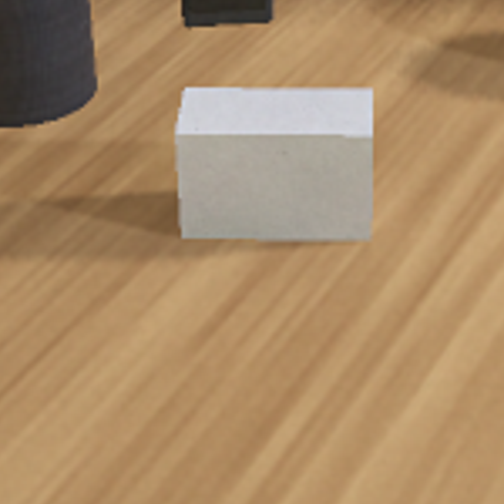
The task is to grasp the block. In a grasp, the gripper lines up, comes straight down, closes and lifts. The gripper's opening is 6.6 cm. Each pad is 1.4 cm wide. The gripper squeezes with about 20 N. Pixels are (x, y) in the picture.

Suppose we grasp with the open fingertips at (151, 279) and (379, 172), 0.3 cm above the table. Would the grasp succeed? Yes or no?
Yes
